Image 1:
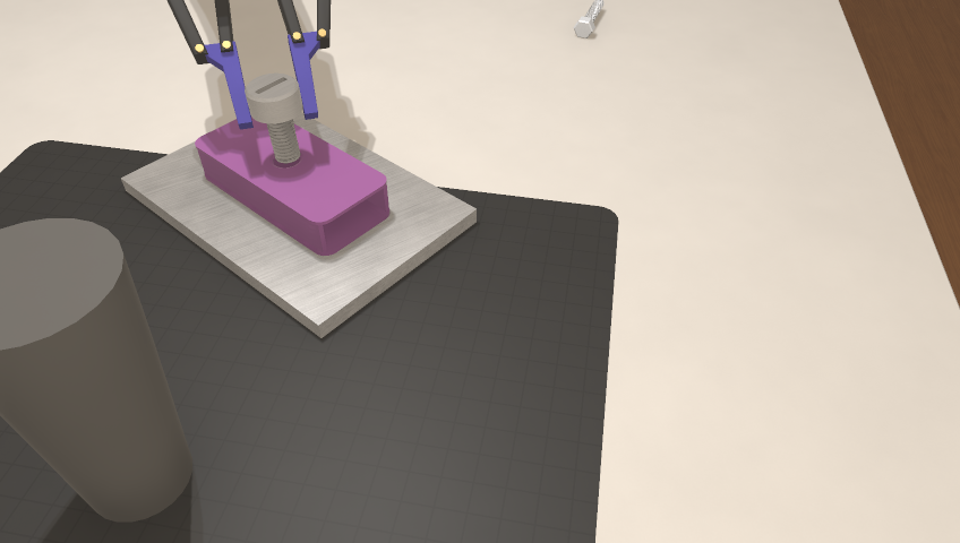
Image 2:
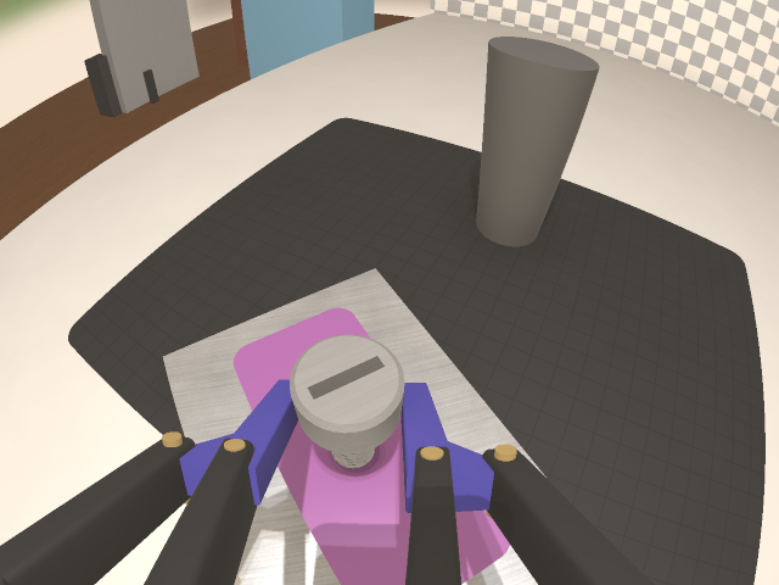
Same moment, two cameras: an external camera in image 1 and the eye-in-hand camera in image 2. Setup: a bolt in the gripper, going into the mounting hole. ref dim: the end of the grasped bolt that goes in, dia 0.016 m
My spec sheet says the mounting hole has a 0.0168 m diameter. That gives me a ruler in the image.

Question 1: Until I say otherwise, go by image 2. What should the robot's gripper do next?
Shift the bolt 1.1 mm right. Then push it straight in.
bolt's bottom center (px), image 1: [287, 156]
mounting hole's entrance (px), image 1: [286, 158]
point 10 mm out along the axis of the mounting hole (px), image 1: [283, 144]
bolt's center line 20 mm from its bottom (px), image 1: [281, 129]
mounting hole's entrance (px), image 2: [356, 450]
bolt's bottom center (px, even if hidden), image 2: [353, 448]
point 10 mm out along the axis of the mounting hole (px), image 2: [355, 439]
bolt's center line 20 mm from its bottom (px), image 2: [350, 425]
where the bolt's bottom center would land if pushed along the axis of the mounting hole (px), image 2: [353, 450]
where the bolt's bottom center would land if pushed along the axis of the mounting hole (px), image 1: [288, 157]

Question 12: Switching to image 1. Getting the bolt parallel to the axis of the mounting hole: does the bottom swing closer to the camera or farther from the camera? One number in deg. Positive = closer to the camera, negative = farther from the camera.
+1

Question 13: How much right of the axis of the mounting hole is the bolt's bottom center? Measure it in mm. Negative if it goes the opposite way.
+1.1

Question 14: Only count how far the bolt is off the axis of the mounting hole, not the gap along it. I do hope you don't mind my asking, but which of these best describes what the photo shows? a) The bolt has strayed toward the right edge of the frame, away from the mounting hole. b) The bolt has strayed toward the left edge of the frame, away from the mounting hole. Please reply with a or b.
a

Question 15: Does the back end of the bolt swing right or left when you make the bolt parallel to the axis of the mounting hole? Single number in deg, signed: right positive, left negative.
+1
